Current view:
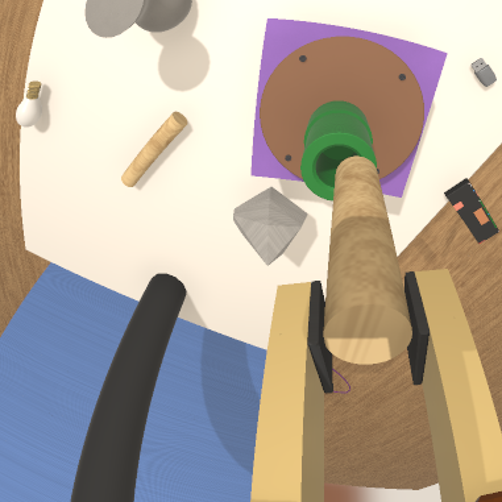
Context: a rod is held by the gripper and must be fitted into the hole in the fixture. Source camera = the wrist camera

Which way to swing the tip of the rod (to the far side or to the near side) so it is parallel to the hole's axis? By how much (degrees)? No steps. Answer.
Near side, 4 degrees
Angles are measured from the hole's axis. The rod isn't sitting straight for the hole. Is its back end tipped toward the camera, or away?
Toward
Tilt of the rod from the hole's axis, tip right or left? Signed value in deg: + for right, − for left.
1
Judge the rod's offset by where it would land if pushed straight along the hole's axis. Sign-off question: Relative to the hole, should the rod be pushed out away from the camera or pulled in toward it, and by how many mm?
In toward the camera, 2.4 mm
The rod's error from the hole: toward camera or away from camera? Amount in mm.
Away from camera, 2.4 mm.
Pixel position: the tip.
(356, 176)
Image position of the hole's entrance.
(338, 168)
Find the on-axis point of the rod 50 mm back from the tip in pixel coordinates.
(360, 224)
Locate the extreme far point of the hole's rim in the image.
(340, 189)
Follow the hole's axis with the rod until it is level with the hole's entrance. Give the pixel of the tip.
(356, 171)
